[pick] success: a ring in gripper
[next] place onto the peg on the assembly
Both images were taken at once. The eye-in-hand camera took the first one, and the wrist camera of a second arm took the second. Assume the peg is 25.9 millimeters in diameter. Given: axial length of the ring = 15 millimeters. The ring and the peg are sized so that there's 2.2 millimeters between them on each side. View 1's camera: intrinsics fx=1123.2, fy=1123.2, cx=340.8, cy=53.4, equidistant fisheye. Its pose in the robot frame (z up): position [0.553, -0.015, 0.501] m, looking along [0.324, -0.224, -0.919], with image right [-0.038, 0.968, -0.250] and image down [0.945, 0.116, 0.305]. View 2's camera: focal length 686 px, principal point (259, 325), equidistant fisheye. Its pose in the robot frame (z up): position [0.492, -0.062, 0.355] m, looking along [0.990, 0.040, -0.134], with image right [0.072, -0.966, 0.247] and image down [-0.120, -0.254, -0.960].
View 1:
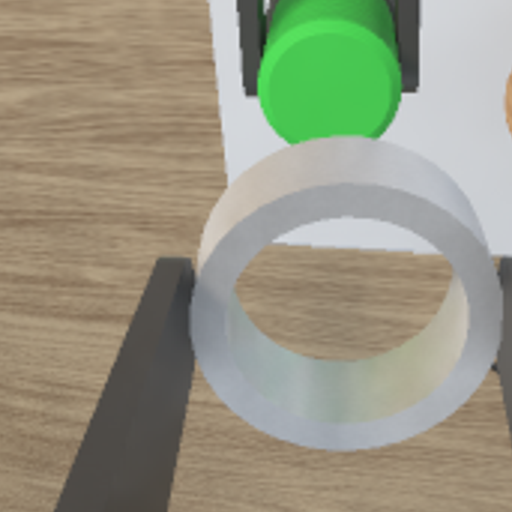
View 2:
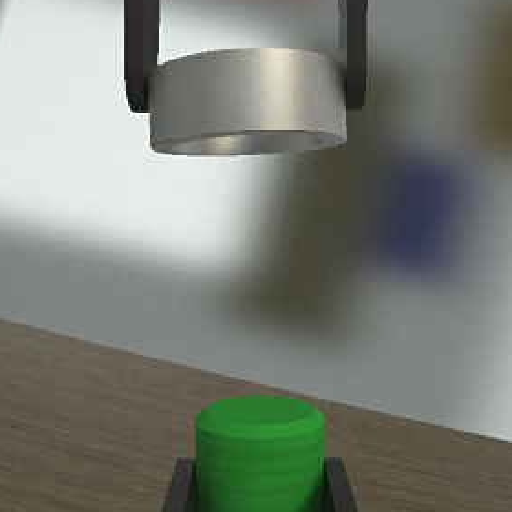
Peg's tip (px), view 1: (329, 92)
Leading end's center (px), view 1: (342, 268)
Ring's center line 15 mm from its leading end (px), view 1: (347, 326)
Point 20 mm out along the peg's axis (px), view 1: (327, 133)
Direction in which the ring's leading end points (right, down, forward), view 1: [-0.04, -0.30, 0.95]
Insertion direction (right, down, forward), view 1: [0.00, -0.29, 0.96]
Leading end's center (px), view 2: (248, 145)
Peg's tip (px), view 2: (259, 409)
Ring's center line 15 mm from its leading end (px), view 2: (245, 73)
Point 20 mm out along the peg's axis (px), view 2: (259, 308)
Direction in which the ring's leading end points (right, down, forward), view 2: [0.04, 0.99, 0.14]
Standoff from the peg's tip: 52.2 mm
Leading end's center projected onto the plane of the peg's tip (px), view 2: (249, 399)
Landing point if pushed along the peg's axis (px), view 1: (343, 131)

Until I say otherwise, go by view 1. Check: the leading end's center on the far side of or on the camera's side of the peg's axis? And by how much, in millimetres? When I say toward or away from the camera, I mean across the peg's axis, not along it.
Far side, 7.4 mm

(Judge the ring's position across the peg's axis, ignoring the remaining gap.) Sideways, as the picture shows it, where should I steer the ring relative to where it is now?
Further left

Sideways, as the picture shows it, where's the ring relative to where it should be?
Too far right

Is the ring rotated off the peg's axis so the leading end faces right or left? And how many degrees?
Left, 2.5°

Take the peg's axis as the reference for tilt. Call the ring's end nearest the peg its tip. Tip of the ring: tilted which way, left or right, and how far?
2.5° to the left
